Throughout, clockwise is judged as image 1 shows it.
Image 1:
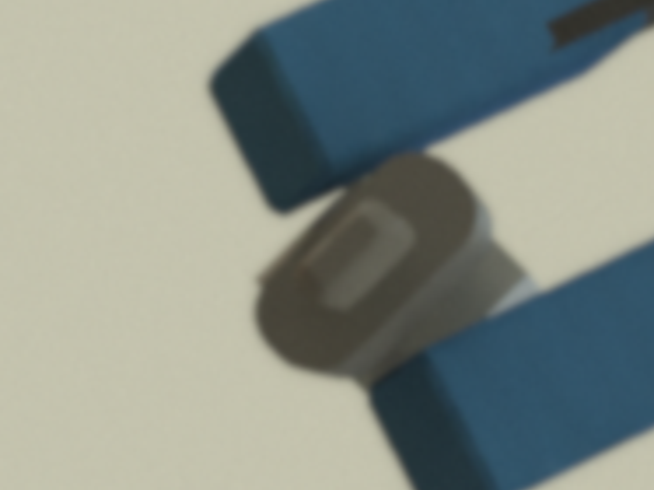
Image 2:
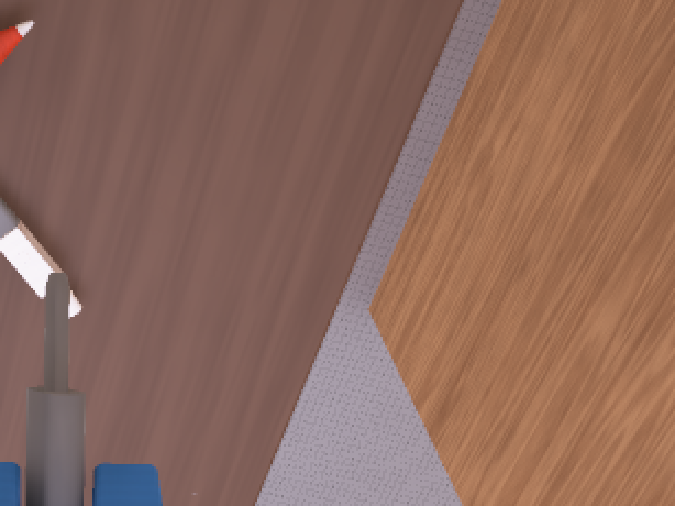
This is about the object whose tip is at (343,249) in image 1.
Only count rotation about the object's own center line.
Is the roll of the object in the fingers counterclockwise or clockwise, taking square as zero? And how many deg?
17.7 degrees counterclockwise

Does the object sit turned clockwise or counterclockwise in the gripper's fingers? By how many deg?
17.7 degrees counterclockwise
